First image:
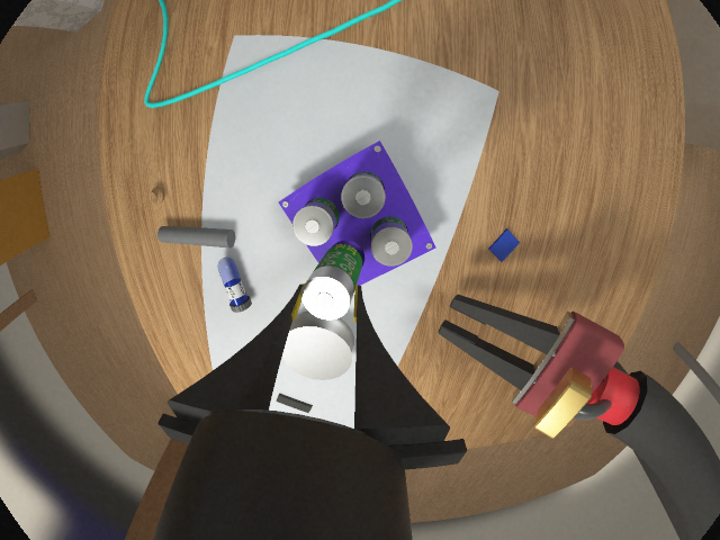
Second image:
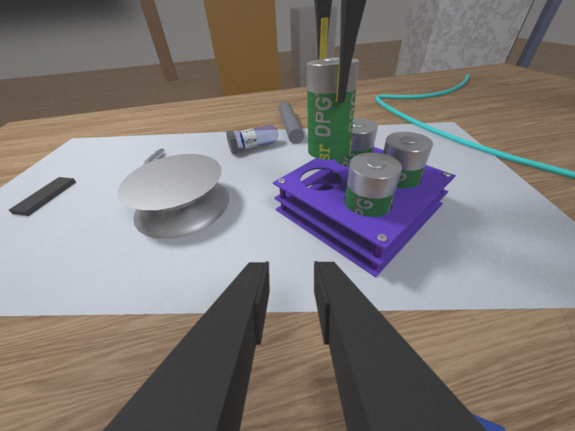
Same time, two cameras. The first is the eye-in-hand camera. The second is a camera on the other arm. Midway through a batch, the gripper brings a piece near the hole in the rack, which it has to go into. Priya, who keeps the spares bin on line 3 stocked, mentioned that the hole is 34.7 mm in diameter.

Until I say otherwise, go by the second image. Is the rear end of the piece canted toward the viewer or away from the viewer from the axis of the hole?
away
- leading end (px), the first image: [343, 262]
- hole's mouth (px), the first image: [346, 257]
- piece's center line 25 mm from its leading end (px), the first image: [336, 275]
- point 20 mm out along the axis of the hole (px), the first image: [344, 266]
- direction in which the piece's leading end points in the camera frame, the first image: [0.12, -0.41, 0.90]
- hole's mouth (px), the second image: [321, 178]
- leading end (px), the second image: [329, 151]
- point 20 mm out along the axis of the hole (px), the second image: [322, 157]
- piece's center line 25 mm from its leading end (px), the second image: [330, 118]
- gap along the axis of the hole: 24 mm
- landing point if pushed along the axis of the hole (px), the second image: [327, 177]
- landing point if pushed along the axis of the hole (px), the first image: [345, 252]
